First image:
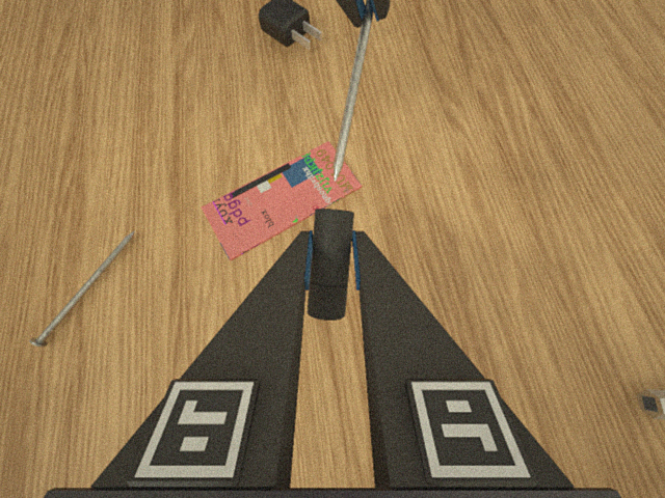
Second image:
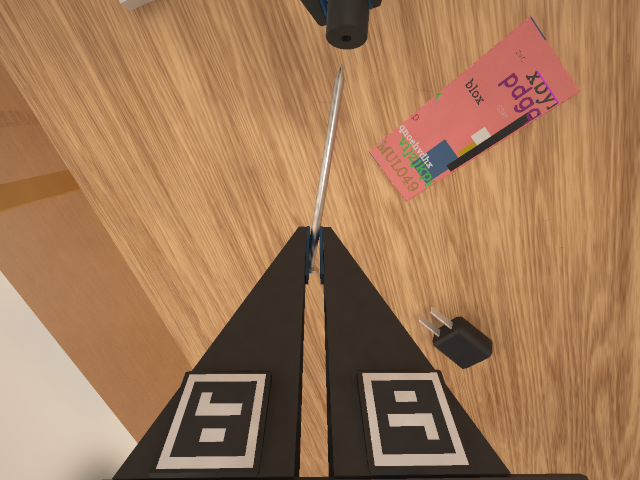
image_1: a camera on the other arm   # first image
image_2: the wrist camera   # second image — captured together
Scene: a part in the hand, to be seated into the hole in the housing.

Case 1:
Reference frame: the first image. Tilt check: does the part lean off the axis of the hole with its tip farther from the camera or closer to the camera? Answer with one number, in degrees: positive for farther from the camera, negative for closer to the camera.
-1
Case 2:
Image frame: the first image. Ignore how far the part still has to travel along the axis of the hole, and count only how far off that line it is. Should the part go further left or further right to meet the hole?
right
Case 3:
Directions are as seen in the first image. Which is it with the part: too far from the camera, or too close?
Too close to the camera, 4 mm.
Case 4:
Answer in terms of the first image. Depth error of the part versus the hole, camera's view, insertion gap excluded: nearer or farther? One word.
nearer
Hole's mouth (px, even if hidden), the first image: (334, 210)
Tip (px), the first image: (334, 180)
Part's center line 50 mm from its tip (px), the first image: (362, 44)
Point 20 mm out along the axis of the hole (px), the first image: (339, 157)
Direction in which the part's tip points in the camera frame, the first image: [-0.20, 0.98, 0.04]
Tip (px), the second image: (342, 64)
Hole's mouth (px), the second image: (346, 38)
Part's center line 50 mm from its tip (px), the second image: (319, 204)
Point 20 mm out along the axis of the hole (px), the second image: (342, 96)
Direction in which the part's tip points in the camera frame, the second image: [0.16, -0.97, -0.19]
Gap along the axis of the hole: 11 mm
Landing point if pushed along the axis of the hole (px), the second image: (344, 32)
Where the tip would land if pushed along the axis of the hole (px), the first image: (332, 209)
